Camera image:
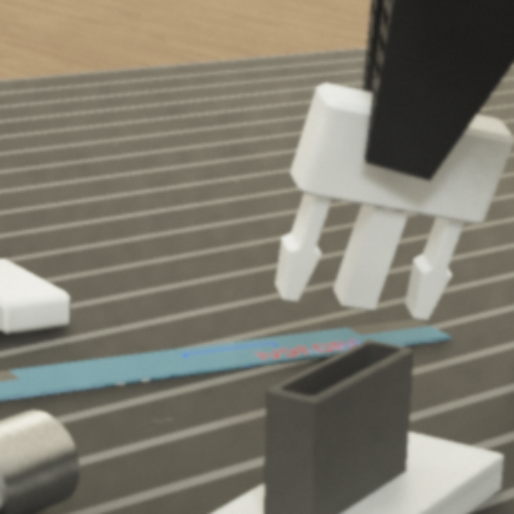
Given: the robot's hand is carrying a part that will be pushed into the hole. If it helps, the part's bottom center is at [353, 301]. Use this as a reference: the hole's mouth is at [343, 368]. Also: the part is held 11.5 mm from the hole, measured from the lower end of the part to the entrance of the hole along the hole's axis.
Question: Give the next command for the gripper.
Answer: Swing the part's top 15 degrees to the left and 10 degrees away from the viewer, pivoting on its bottom. Roll it 42 degrees anticlockwise, as seen from its top. Move the part 1 mm to the left and 7 mm toward the viewer. Then guide it straight in.
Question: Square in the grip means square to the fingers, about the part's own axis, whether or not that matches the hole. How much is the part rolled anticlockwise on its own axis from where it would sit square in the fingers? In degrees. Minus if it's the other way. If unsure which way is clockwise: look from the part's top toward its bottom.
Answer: 13
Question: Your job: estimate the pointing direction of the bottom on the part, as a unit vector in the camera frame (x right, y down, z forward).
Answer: [-0.34, 0.78, 0.52]
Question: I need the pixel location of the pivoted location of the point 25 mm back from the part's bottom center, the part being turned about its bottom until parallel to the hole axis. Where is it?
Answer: [358, 174]
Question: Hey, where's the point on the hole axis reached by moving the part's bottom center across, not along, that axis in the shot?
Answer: [345, 311]
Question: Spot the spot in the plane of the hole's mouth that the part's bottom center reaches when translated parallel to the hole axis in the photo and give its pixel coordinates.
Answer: [350, 357]
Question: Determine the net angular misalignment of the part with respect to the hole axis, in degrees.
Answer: 18 degrees
